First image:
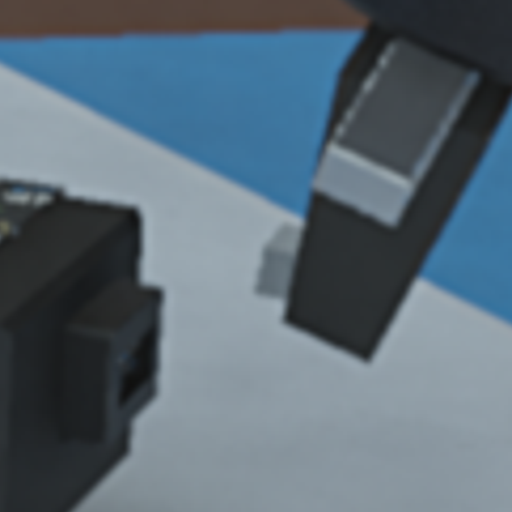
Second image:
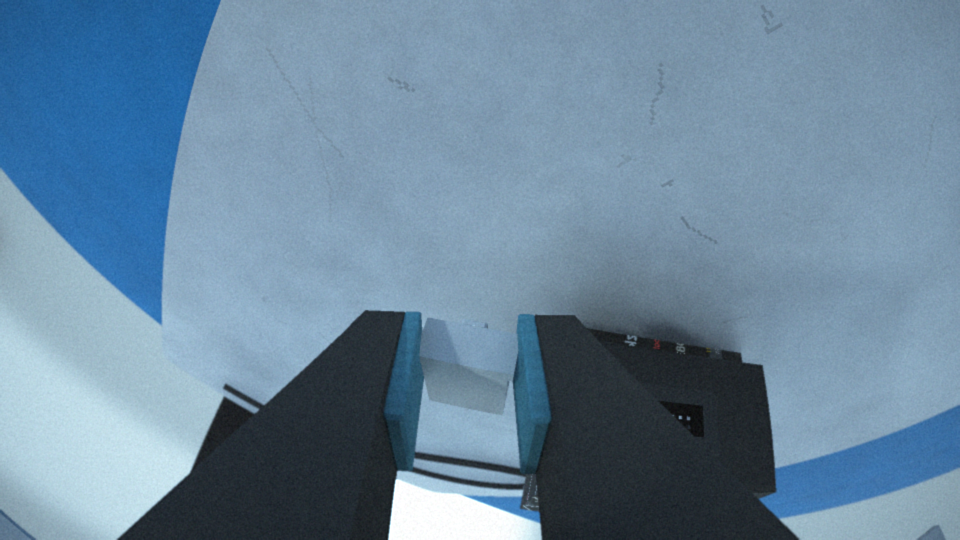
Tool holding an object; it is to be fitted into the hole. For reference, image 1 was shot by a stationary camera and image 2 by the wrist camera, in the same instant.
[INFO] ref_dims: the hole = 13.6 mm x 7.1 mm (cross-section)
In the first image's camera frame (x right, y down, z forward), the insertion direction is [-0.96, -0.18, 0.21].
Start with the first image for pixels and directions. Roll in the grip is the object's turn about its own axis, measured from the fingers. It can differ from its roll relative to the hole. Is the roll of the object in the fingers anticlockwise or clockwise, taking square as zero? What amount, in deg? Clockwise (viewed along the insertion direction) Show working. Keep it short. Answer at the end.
Across its leading end, its midline runs from (264,281) to (271,234)
Square in the fingers, that would run from (266,279) to (269,236)
So it's rolled about 12° clockwise
So: clockwise, 12 deg
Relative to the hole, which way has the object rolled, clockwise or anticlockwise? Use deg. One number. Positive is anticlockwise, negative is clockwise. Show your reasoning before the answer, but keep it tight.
Across its leading end, its midline runs from (264,281) to (271,234)
Matched to the hole, that would run from (264,281) to (270,234)
So it's rolled about 1° clockwise
So: -1
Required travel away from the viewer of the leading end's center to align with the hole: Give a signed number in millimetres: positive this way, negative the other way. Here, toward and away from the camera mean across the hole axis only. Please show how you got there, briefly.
The first image: leading end at (267,257), hole at (136,366)
The second image: leading end at (469,392), hole at (674,418)
Let g be the gap along the axis, d the offset away from the first image's camera, and s the offset downward in the first image
s ≈ -16.2 mm
In the first image it looks 15.0 mm out along the axis: 0.96 g + 0.27 d = 15.0
In the second image it looks -24.5 mm across the axis (down is positive): -0.86 d - 0.51 s = -24.5
Solving: g = 4.9 mm, d = 38.1 mm
So: -38.1
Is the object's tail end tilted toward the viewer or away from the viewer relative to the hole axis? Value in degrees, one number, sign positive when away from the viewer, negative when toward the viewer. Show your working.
If it were straight, the object would be seen about 76° from end-on
It's seen about 79° from end-on
Its tail end leans 79 - 76 = 3° away from the viewer, so its leading end points toward the viewer
So: 3
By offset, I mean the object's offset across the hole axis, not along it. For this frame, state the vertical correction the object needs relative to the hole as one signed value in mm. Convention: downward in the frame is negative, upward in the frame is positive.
-16.2 mm
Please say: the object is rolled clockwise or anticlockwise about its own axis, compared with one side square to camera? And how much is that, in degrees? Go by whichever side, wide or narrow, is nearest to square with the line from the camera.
anticlockwise, 17 deg
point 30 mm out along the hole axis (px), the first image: (369,404)
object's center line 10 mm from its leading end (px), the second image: (468,364)
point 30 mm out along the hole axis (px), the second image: (758,342)
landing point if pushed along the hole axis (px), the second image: (469,402)
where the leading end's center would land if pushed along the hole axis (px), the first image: (231,252)
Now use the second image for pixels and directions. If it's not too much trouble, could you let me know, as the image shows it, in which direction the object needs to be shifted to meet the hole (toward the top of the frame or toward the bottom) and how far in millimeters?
Toward the bottom of the frame, 5.1 mm
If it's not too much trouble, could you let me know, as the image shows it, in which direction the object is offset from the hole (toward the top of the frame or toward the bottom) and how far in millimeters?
Toward the top of the frame, 5.1 mm
